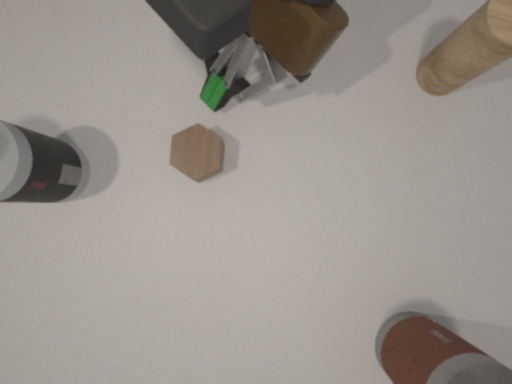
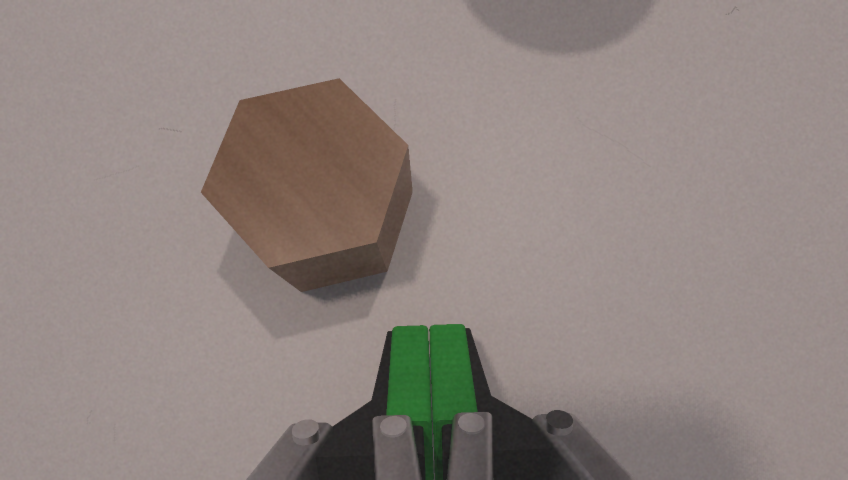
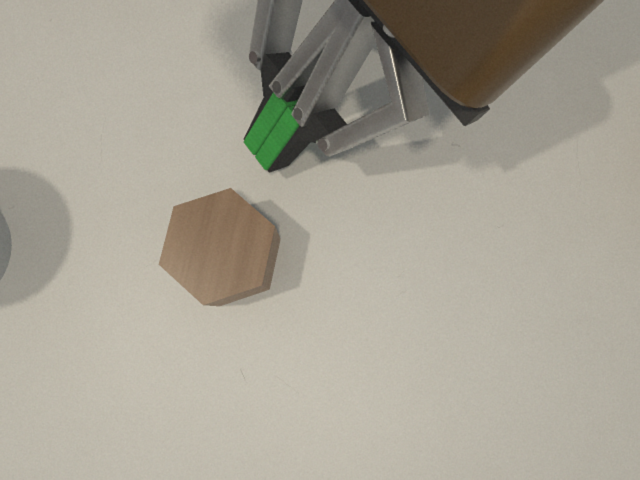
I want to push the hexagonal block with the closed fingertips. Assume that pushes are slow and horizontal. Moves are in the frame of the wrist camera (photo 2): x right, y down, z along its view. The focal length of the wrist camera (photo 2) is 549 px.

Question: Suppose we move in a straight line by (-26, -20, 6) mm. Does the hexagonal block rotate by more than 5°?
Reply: Yes.

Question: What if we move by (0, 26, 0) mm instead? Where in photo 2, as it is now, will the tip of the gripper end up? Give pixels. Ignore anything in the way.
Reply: (429, 465)
